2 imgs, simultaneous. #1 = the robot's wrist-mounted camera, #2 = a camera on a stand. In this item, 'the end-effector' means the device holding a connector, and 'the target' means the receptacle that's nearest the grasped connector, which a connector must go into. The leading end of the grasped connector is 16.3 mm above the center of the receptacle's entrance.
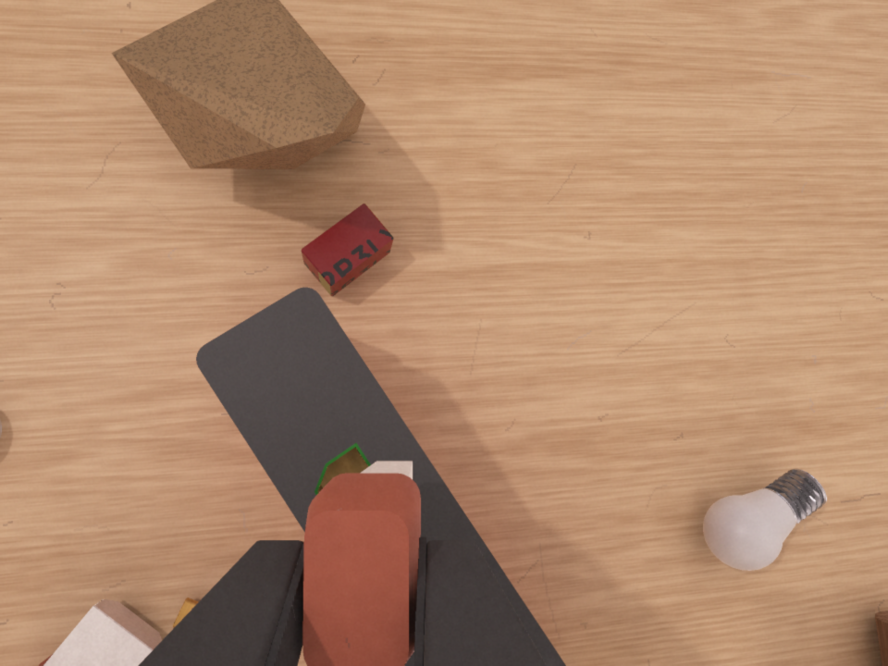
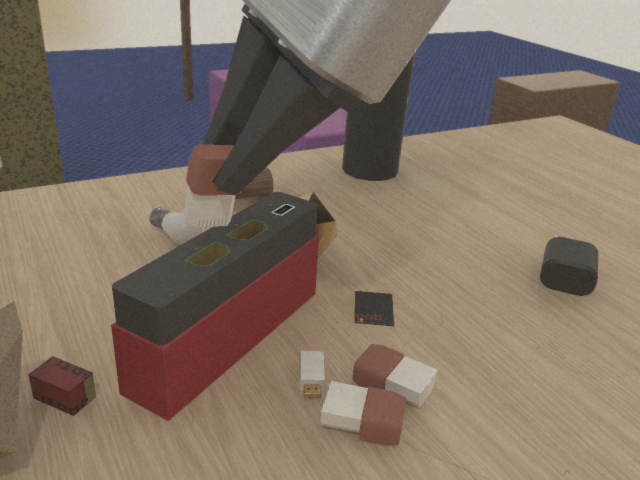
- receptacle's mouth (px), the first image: (360, 504)
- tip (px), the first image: (382, 518)
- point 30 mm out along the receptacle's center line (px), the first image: (365, 526)
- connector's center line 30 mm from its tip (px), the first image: (361, 578)
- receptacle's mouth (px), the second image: (210, 254)
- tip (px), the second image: (208, 220)
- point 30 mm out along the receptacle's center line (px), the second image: (208, 196)
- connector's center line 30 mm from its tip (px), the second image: (218, 162)
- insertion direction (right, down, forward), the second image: [-0.06, 0.88, 0.48]
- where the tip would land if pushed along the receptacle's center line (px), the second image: (209, 250)
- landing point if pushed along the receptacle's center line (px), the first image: (377, 507)
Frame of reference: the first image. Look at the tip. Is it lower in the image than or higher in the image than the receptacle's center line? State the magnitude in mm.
lower, 0.6 mm
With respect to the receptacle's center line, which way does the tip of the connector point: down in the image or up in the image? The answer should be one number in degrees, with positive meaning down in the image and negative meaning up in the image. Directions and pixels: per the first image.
-7
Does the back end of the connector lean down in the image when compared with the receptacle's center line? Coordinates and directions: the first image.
yes
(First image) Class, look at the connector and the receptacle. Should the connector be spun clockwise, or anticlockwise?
anticlockwise
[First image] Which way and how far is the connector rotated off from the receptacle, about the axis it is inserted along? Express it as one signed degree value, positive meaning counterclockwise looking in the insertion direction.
-34°
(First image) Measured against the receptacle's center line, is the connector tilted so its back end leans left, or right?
left
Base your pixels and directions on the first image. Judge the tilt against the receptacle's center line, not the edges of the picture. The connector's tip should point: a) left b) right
a
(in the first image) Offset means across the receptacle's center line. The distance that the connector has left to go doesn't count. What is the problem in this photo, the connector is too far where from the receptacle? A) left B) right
B
